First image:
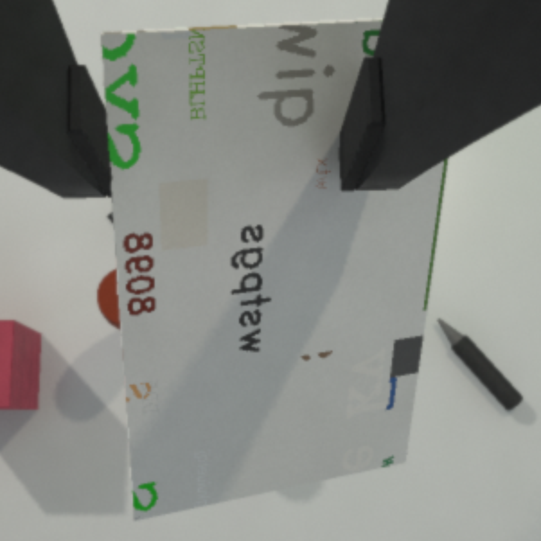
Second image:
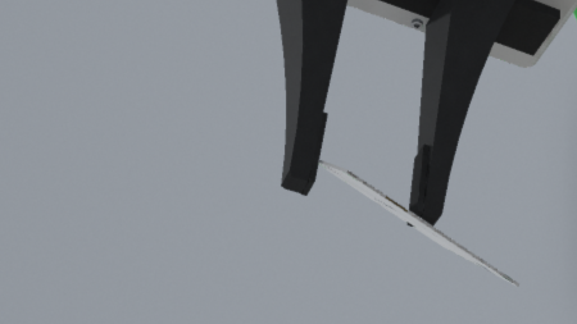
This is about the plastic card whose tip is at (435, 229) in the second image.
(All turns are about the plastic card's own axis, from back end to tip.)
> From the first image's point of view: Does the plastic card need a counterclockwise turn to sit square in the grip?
No
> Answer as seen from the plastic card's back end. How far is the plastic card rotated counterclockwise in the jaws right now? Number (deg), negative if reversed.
17
